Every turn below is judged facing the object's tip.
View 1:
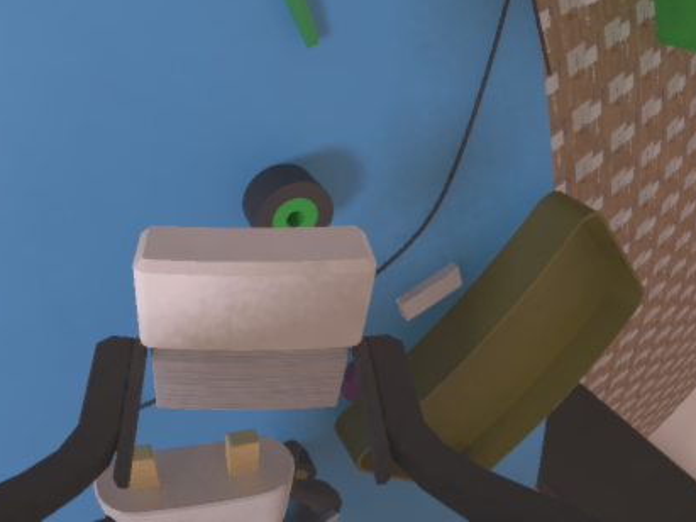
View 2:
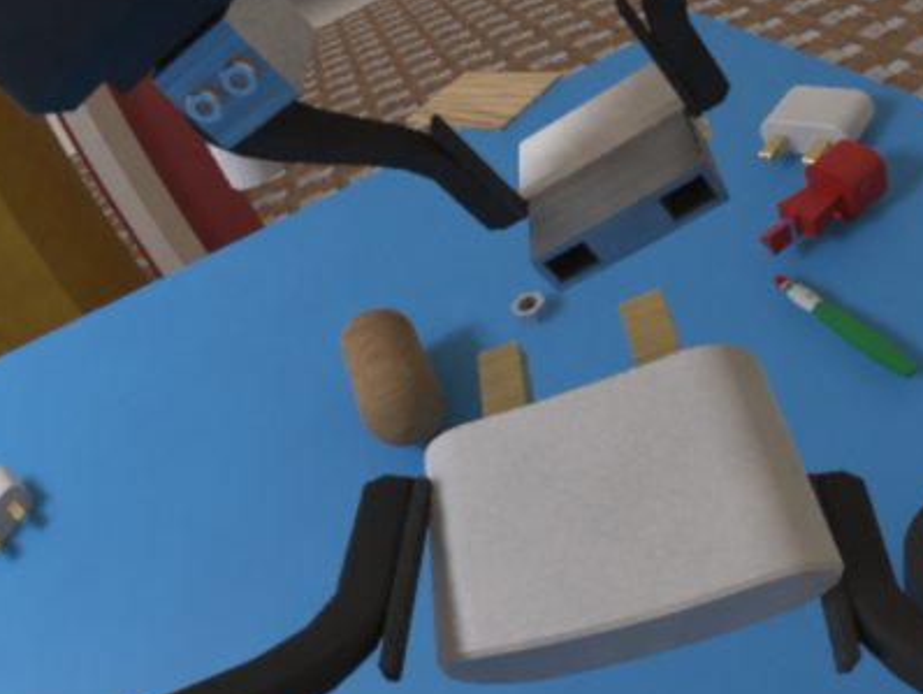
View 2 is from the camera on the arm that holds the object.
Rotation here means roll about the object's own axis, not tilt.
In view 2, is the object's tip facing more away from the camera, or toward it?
Away
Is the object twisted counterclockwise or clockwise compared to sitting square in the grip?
Clockwise
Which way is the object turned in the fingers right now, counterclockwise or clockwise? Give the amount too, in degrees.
21° clockwise
